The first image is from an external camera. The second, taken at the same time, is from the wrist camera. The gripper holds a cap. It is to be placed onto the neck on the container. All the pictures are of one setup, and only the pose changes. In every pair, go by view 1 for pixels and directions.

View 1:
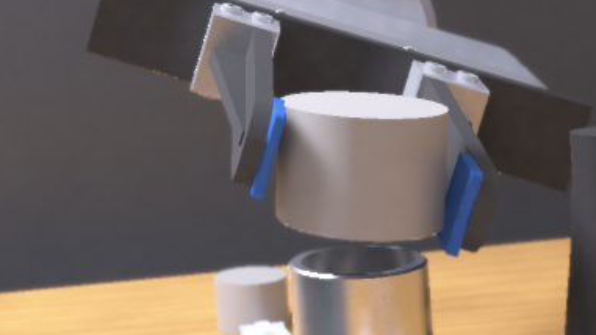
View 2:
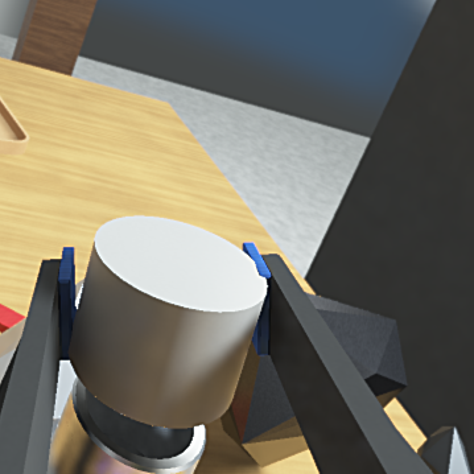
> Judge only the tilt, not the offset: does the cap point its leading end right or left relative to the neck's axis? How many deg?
Left, 6°
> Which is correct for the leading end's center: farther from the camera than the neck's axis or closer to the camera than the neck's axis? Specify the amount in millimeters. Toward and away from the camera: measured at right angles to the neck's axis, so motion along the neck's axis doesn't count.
Closer, 2.4 mm
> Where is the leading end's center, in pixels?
[359, 220]
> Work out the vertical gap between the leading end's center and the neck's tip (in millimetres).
8.0 mm

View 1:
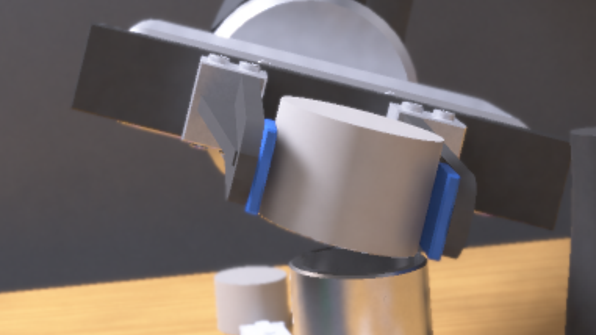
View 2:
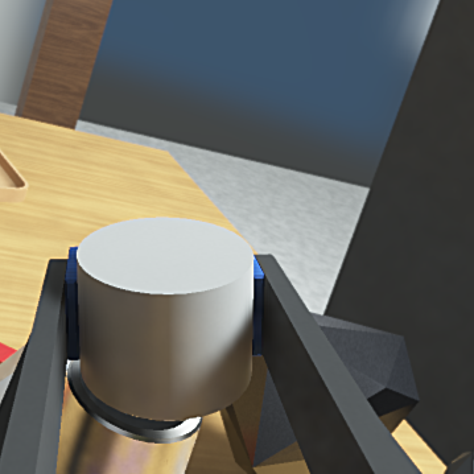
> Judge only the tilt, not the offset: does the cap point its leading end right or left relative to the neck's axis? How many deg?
Left, 17°
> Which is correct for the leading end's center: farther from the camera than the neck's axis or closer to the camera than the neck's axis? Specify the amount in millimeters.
Closer, 0.7 mm
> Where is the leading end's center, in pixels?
[334, 230]
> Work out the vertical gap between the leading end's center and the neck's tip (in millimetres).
5.9 mm

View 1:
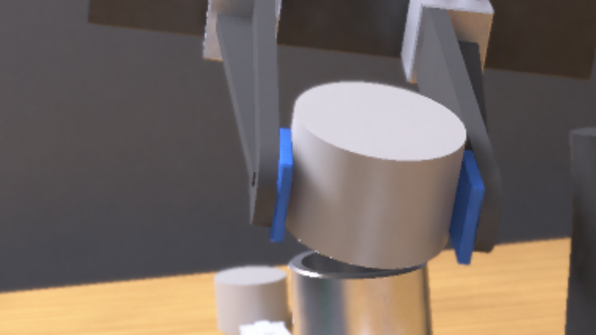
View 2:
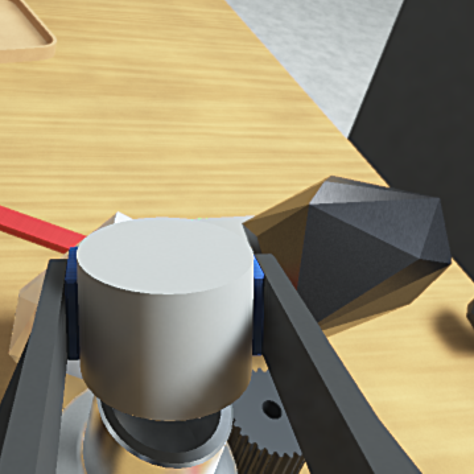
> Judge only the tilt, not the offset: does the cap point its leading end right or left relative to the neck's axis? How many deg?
Left, 12°
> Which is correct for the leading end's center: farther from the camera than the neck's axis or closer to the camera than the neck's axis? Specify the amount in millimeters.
Closer, 1.4 mm
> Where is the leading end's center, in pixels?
[362, 223]
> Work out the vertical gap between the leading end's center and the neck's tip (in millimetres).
7.2 mm

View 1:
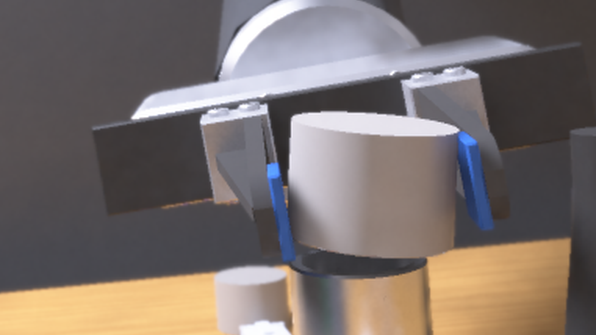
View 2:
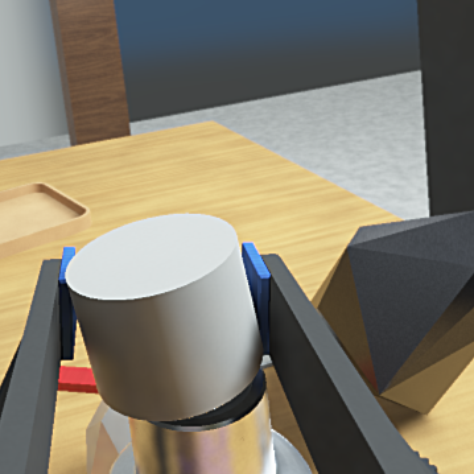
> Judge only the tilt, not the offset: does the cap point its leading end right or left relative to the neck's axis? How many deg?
Left, 7°
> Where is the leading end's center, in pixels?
[368, 238]
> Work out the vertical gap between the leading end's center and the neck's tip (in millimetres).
3.9 mm
